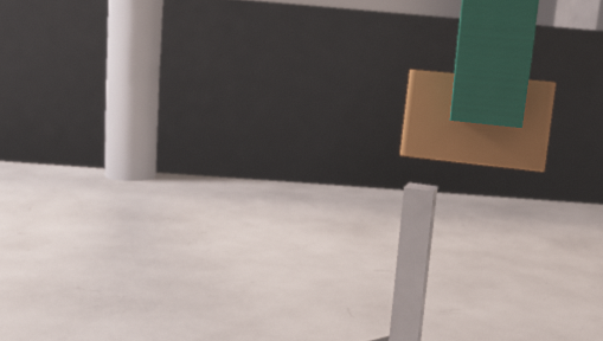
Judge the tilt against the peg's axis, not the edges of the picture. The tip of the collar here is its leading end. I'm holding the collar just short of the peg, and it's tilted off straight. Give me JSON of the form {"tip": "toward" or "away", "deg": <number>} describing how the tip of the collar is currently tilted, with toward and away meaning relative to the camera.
{"tip": "toward", "deg": 8}

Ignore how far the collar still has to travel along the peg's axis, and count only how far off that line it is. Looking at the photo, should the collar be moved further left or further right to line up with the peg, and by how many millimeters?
Further left, 13.2 mm

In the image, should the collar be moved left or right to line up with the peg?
Left
